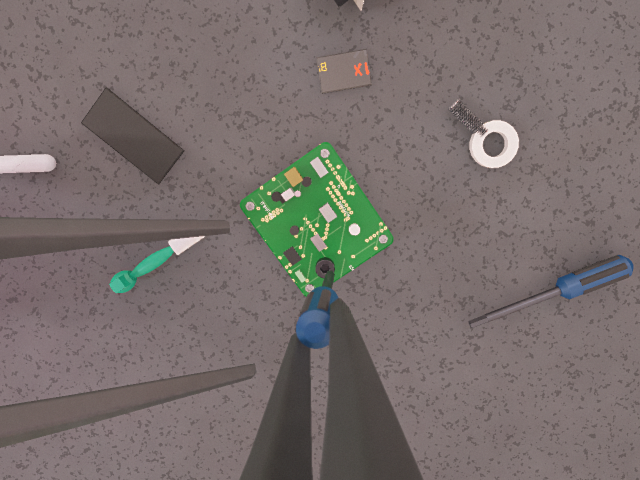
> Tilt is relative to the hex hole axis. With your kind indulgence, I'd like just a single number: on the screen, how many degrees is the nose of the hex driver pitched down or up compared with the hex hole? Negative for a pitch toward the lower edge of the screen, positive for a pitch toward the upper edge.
-4°

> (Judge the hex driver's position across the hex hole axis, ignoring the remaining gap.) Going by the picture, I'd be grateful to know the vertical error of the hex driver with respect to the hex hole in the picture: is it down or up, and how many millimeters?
Up, 1 mm

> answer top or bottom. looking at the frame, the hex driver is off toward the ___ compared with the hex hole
top

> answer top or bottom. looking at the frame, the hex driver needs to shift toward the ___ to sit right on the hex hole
bottom

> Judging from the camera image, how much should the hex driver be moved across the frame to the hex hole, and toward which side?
3 mm toward the left

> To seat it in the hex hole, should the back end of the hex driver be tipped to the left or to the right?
right
